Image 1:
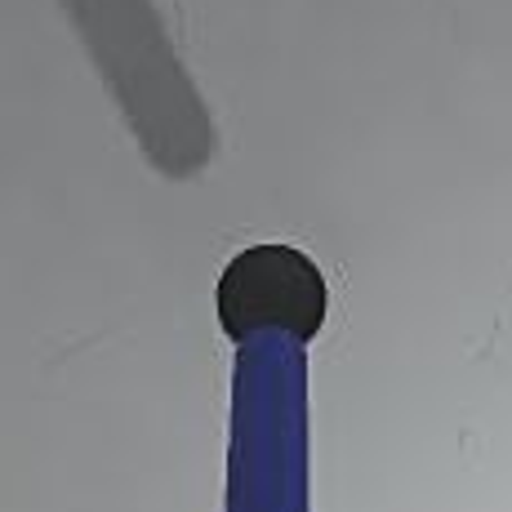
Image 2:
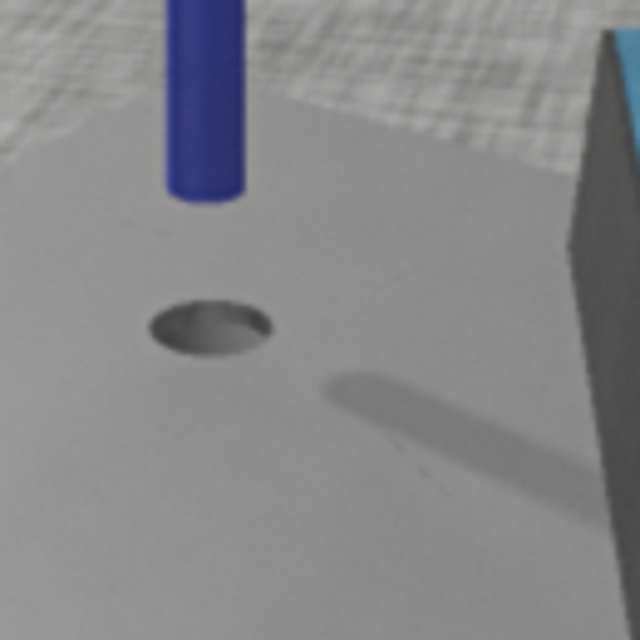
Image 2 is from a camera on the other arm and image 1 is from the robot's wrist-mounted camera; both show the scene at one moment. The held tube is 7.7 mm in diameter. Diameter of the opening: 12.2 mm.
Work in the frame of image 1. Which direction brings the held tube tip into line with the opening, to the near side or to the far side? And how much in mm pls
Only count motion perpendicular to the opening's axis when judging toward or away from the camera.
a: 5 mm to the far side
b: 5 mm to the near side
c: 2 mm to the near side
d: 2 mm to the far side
c
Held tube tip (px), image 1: [270, 363]
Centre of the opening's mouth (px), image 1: [271, 301]
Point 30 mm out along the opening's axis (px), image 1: [270, 406]
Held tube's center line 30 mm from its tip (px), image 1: [268, 480]
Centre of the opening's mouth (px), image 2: [211, 327]
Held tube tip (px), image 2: [206, 188]
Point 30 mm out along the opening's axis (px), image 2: [209, 39]
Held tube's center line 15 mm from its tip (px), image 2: [205, 41]
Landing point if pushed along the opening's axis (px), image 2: [207, 320]
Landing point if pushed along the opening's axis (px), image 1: [270, 316]
